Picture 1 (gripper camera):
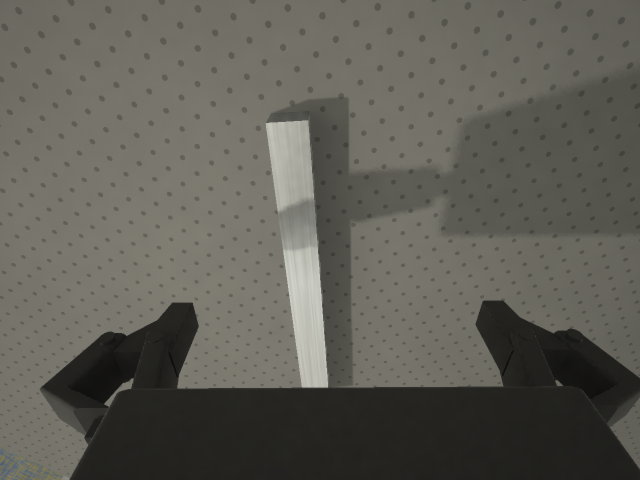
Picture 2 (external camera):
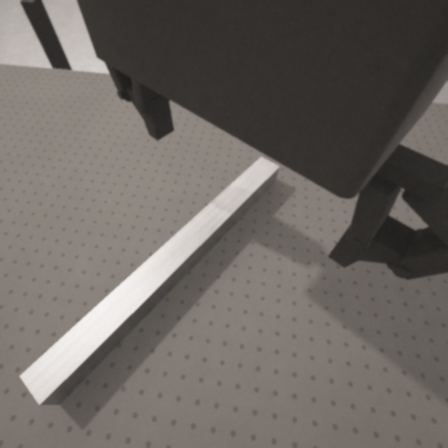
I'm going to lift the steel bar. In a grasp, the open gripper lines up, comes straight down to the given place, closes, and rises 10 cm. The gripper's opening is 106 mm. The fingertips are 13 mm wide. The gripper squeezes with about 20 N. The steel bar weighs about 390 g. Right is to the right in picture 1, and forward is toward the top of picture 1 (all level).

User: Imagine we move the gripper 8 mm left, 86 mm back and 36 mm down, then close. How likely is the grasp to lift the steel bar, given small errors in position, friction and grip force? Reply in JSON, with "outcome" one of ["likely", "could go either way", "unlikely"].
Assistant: {"outcome": "unlikely"}
